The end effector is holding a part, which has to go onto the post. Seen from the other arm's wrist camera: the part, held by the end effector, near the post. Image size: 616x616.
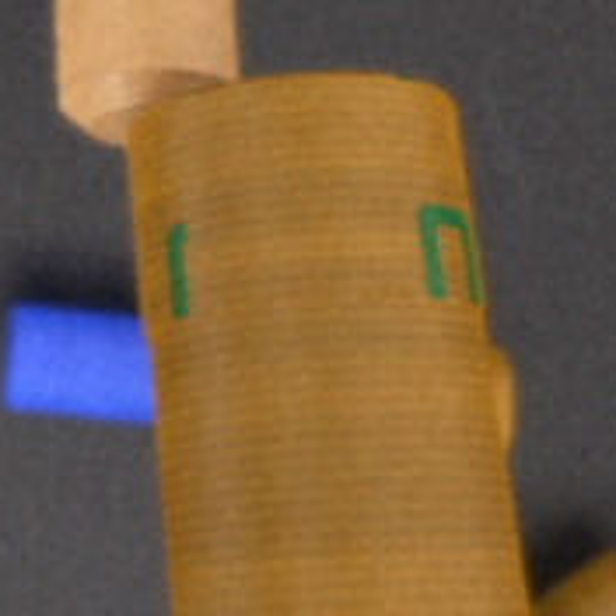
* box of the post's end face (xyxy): [87, 104, 215, 147]
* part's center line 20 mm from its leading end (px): [340, 550]
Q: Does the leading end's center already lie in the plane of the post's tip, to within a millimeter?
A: yes
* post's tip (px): [151, 126]
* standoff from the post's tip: 1 mm
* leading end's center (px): [287, 117]
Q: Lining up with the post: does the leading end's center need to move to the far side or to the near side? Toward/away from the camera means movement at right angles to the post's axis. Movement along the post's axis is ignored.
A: far side
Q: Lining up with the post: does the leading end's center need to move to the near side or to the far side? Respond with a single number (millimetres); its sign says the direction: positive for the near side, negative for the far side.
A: -3
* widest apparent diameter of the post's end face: 128 px
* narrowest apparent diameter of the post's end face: 42 px
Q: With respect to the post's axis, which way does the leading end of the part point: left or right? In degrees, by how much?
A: left, 1.3°
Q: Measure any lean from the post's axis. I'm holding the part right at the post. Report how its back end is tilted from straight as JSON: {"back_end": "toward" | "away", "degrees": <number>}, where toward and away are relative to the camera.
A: {"back_end": "away", "degrees": 4.9}
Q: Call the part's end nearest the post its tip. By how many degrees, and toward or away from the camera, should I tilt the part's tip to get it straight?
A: 4.9 degrees, away from the camera.
